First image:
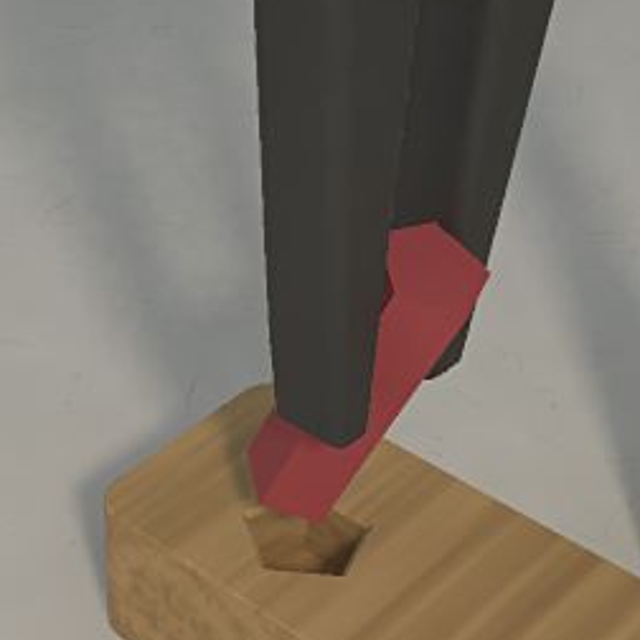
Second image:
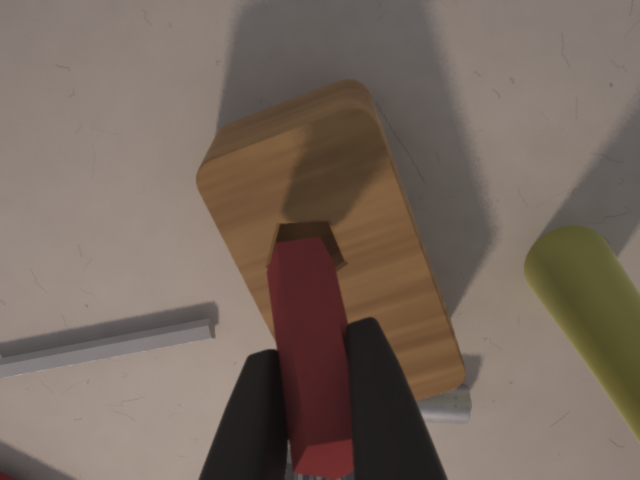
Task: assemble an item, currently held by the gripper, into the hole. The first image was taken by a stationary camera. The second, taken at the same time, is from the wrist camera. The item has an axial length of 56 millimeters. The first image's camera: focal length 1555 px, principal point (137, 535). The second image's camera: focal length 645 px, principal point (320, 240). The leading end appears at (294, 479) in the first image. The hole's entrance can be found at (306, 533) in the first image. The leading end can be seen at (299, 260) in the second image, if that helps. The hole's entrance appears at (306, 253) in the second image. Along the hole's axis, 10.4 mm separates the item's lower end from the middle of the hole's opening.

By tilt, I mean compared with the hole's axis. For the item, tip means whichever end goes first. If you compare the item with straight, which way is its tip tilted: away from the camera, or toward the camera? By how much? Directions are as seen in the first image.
Away from the camera, 11 degrees

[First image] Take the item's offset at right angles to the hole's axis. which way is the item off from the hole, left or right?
left

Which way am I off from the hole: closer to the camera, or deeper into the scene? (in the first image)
Deeper into the scene.

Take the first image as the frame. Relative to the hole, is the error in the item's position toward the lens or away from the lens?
Away from the lens

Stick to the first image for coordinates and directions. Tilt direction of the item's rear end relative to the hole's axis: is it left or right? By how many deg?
18° right

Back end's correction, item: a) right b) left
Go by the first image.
b
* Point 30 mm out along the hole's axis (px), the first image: (318, 399)
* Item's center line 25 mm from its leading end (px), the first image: (350, 393)
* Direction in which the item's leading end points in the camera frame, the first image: [-0.28, 0.52, 0.81]
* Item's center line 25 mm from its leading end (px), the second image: (314, 337)
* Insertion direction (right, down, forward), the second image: [0.01, -0.45, 0.89]
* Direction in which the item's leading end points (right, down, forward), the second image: [-0.15, -0.71, 0.69]
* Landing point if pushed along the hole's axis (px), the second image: (301, 242)
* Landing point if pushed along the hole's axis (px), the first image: (290, 523)

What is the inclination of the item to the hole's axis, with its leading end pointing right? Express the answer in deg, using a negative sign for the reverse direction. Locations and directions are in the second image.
-11

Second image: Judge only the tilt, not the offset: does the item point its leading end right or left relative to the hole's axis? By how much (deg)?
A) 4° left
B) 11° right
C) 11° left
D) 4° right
C
